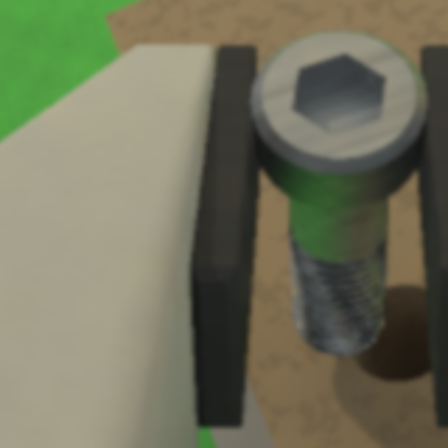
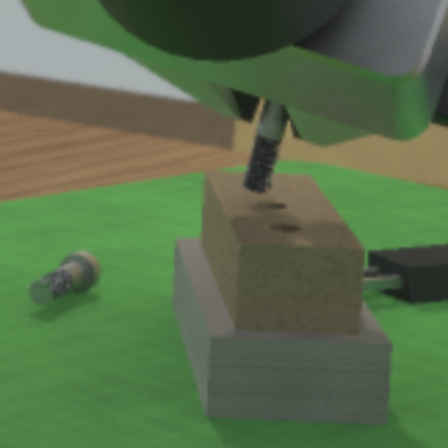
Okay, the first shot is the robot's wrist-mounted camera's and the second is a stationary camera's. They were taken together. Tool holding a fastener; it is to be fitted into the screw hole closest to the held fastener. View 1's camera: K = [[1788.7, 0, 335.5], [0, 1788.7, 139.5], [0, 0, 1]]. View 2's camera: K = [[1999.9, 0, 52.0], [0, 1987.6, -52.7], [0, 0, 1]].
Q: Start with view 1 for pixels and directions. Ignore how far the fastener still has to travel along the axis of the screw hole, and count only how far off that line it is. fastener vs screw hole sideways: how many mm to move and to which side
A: 3 mm, right
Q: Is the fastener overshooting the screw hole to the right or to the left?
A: left
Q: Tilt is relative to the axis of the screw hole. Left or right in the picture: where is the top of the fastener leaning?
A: Right
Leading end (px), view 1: x=338, y=317
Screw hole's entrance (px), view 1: x=401, y=332
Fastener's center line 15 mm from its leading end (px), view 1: x=338, y=191
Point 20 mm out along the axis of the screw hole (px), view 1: x=337, y=170
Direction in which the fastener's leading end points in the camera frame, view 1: [0.00, 0.56, 0.83]
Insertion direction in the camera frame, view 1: [0.21, 0.54, 0.82]
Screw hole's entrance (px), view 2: x=270, y=205
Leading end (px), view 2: x=254, y=189
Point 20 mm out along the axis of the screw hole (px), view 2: x=275, y=110
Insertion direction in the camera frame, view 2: [-0.05, 1.00, 0.08]
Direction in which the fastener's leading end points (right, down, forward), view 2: [-0.25, 0.96, 0.14]
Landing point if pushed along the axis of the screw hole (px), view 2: x=253, y=203
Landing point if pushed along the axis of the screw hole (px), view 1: x=348, y=338
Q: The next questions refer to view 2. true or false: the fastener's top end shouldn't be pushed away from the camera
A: false
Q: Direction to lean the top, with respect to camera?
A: Away from the camera.
